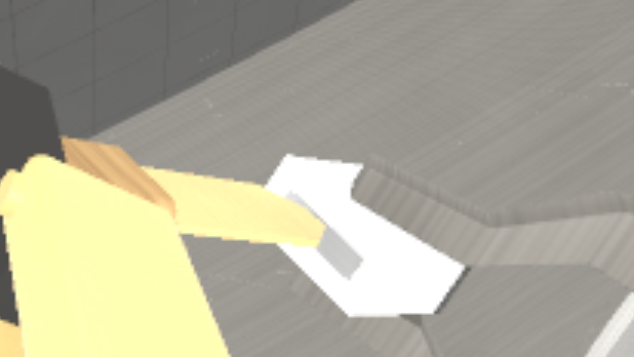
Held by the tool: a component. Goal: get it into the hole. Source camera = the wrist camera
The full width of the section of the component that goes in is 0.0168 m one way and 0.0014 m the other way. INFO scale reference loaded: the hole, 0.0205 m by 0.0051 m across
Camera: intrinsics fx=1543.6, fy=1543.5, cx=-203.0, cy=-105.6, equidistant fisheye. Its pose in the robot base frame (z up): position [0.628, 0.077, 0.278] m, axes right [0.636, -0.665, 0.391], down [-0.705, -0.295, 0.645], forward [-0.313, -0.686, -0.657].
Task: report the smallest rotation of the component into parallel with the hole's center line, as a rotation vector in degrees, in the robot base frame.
[3, 1, -1]
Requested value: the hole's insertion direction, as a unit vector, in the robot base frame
[0.19, -0.98, 0.07]
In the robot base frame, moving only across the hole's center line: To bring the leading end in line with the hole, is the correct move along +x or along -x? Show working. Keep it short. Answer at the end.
Move toward the bottom of the picture ≈ 2.5 mm, along [-0.70, -0.09, 0.71]
Move to the far side ≈ 1.5 mm, along [-0.69, -0.18, -0.70]
x: 2.5 × -0.7 + 1.5 × -0.69 = -2.8 mm
So: -x
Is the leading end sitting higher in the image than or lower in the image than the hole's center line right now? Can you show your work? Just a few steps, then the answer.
Leading end at (314, 219), hole at (318, 234)
Gap along the axis ≈ 3.9 mm
Pushed straight in, it lands at (327, 220)
Its miss has a component of 14.4 px toward the top of the picture
Scale that way ≈ 5.84 px/mm
Offset = 14.4 / 5.84 = 2.5 mm
So: higher
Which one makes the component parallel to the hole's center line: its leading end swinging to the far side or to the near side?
far side
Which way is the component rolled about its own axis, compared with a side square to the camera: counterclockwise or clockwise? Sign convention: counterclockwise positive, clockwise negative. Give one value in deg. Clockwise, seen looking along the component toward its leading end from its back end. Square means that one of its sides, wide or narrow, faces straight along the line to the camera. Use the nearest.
-28
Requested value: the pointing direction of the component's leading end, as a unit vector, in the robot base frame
[0.20, -0.97, 0.12]
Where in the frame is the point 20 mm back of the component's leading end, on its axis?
(240, 209)
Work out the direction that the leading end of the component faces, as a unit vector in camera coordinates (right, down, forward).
[0.82, 0.22, 0.53]
